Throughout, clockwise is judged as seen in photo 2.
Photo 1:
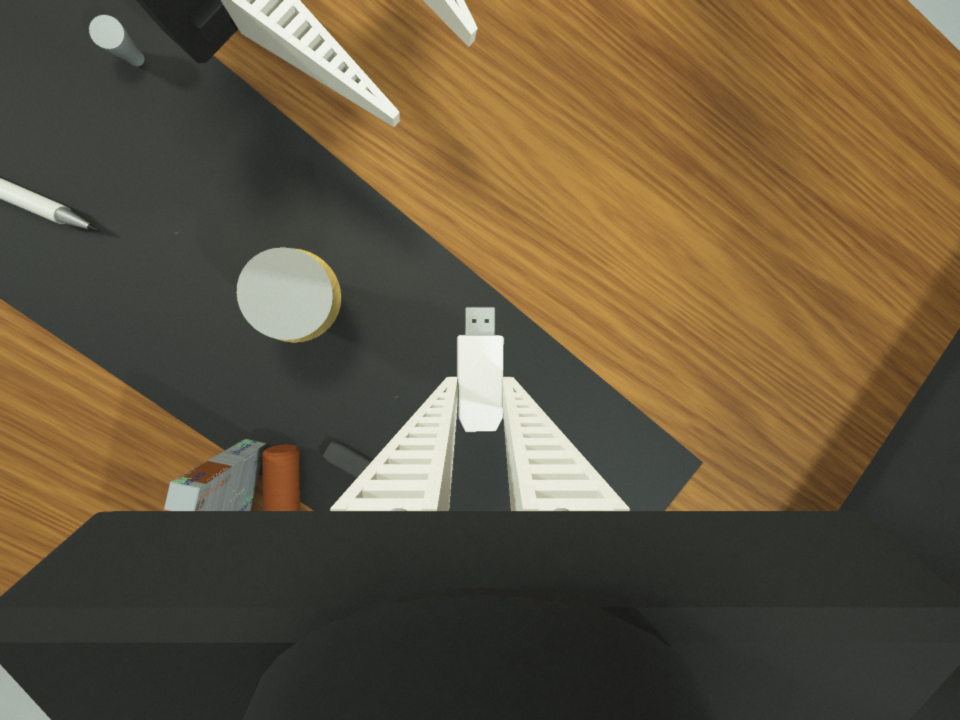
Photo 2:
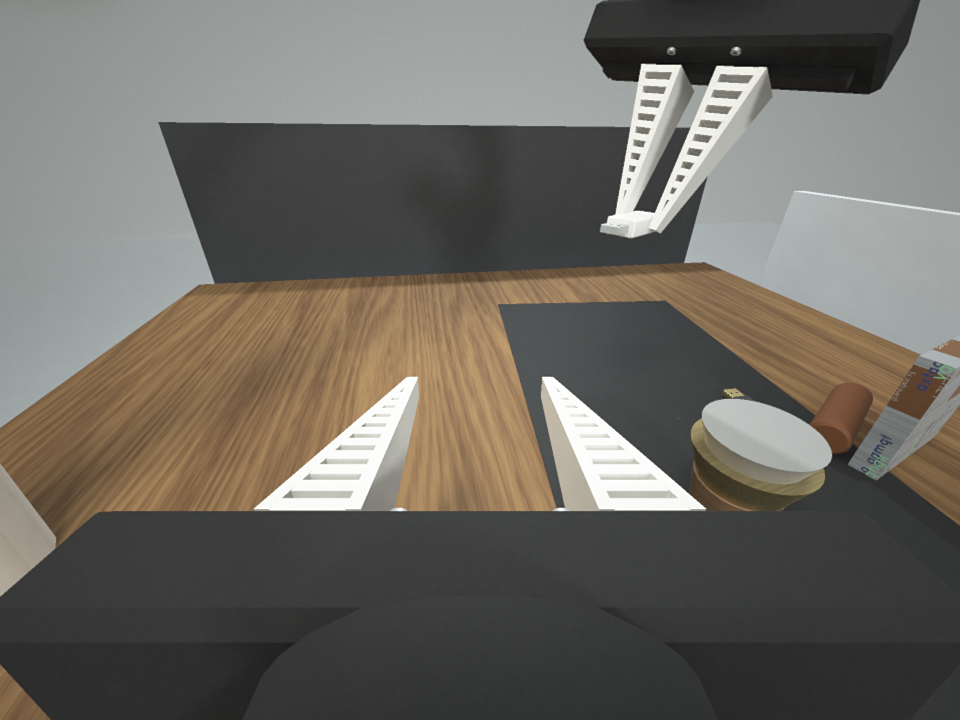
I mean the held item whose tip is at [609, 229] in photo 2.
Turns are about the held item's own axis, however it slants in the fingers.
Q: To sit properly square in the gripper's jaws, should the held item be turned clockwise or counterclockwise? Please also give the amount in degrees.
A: Clockwise, 6 degrees
